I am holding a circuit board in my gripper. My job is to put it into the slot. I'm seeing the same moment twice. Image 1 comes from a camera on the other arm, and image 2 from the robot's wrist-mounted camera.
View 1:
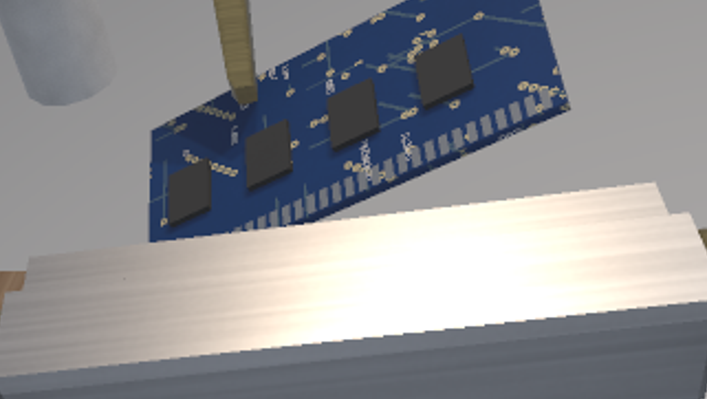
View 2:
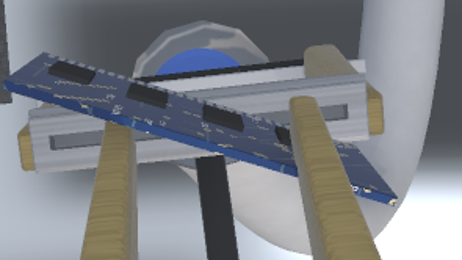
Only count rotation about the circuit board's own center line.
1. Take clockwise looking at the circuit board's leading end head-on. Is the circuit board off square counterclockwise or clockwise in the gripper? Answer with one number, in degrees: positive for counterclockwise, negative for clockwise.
23

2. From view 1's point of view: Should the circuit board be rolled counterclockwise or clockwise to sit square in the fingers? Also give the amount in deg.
Clockwise, 23°
